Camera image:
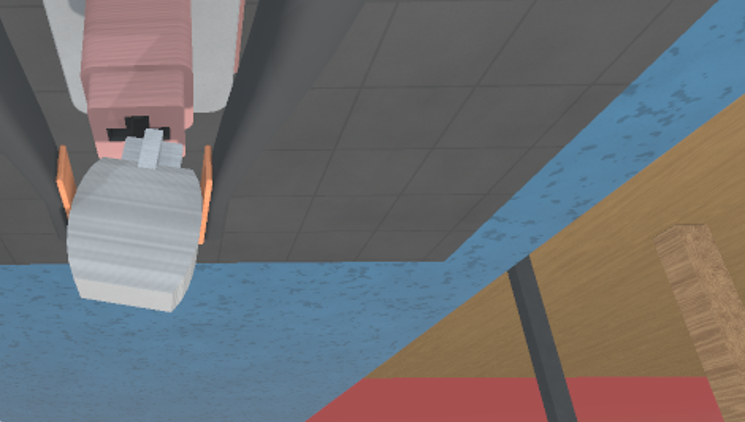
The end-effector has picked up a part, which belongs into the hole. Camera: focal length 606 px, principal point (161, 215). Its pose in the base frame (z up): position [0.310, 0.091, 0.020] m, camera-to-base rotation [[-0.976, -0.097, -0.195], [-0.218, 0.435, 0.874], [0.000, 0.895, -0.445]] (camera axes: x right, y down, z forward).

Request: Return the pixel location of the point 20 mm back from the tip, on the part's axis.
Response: (138, 226)

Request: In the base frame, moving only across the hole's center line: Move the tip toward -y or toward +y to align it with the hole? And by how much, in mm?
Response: 3 mm +y

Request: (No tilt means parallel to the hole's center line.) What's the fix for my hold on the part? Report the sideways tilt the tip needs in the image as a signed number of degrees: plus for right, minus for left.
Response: -9°

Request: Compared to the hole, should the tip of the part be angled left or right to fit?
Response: Left.

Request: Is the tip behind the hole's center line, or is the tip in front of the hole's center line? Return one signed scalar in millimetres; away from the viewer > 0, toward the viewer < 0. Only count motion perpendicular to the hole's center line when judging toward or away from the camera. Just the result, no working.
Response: -2

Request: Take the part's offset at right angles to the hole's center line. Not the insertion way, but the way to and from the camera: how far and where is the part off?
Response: 2 mm too close to the camera

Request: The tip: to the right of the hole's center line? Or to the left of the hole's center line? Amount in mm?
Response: 4 mm right

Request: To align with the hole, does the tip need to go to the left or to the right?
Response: Left

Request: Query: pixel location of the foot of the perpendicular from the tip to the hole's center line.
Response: (138, 149)

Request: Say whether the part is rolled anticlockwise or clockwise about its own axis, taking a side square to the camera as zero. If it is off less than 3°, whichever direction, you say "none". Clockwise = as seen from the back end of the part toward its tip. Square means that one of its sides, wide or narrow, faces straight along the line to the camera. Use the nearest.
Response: Anticlockwise

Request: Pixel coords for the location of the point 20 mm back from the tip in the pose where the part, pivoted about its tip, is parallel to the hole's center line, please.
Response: (154, 227)

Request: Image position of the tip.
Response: (155, 144)

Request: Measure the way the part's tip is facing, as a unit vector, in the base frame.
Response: [-0.16, -0.04, -0.99]

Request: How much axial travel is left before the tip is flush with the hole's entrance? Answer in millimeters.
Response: 4 mm

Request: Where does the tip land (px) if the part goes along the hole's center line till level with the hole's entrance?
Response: (155, 129)

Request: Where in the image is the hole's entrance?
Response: (138, 134)

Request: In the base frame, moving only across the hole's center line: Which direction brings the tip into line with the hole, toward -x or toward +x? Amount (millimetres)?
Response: 3 mm +x

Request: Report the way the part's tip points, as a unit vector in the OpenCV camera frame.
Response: [0.16, -0.89, 0.43]

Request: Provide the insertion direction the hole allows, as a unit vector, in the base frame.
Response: [0.00, 0.00, -1.00]

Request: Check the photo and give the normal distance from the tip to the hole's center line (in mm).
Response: 4
